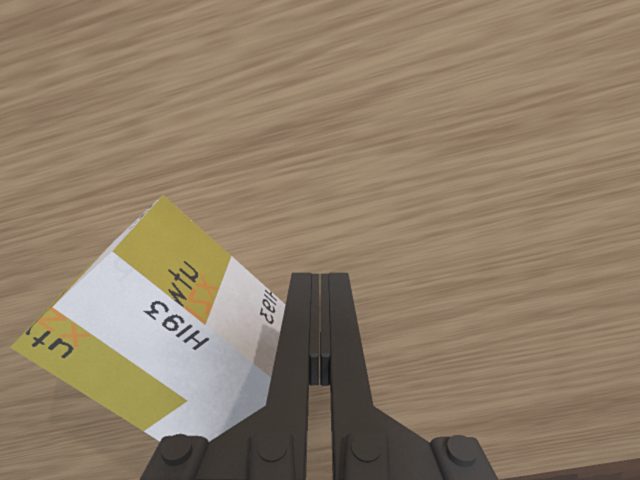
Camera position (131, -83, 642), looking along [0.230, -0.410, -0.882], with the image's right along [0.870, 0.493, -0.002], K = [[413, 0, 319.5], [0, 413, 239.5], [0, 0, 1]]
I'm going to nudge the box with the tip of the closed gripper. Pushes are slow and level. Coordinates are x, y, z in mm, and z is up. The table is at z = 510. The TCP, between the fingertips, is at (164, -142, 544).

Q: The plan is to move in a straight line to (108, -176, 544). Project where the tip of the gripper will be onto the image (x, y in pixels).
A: (93, 292)

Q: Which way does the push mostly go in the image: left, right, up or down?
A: left

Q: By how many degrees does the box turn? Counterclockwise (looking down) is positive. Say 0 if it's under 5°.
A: 33
